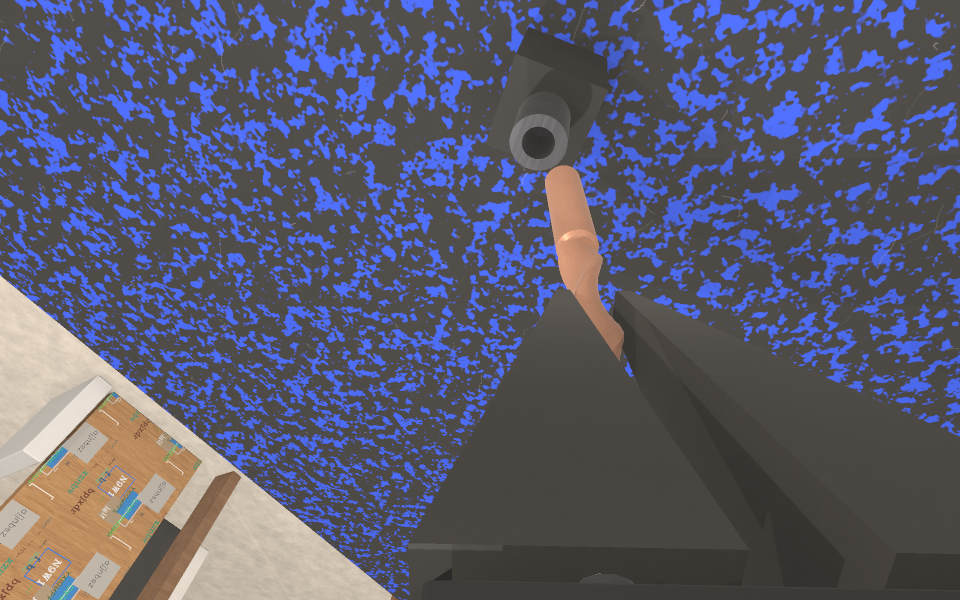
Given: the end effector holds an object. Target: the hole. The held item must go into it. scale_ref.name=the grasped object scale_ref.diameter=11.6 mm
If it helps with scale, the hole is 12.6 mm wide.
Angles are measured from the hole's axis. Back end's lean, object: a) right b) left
a
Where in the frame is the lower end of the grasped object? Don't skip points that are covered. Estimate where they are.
(562, 180)
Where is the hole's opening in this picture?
(538, 143)
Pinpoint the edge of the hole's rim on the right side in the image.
(554, 145)
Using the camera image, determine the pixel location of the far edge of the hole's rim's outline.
(535, 158)
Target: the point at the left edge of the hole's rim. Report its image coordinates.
(521, 140)
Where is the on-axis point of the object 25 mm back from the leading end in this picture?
(570, 217)
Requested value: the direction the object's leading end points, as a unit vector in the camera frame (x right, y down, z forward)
[0.01, -0.62, 0.79]
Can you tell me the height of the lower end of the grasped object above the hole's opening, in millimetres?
30 mm
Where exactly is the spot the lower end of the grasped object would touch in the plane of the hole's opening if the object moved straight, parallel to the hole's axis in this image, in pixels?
(566, 145)
